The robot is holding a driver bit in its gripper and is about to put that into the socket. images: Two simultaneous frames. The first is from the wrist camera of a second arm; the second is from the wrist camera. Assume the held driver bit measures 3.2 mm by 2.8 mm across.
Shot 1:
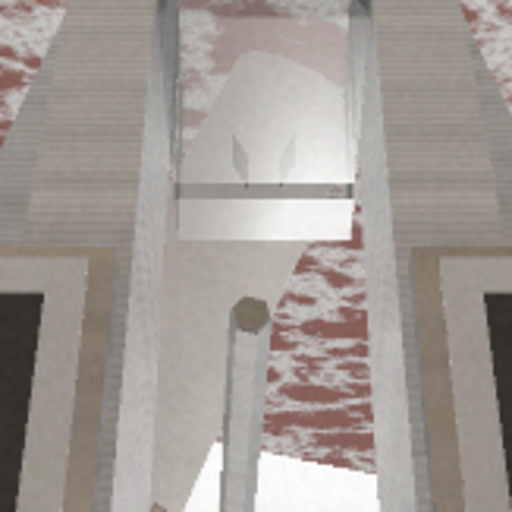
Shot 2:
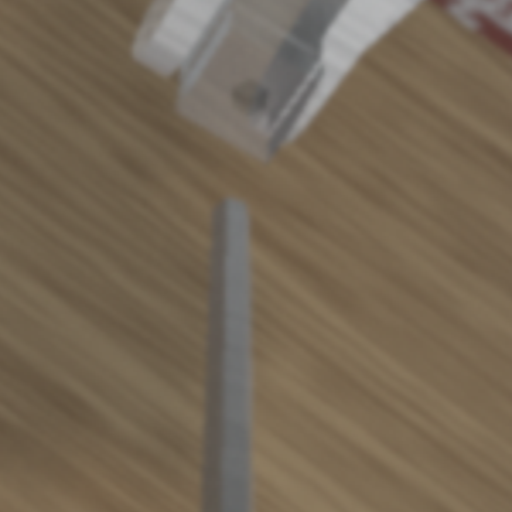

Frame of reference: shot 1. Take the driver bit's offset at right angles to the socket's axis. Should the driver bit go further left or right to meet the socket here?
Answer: right

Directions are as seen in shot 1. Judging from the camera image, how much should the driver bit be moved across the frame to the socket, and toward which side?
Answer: 0.9 mm toward the right

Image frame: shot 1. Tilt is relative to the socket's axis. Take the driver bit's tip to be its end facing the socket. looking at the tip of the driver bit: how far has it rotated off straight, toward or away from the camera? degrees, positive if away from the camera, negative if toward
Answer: +7°

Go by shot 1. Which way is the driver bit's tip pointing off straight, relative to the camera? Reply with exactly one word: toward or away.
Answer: away

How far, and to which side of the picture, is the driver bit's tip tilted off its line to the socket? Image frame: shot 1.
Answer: 3° to the right

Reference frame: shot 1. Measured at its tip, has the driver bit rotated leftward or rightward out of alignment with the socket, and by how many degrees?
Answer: Rightward, 3°
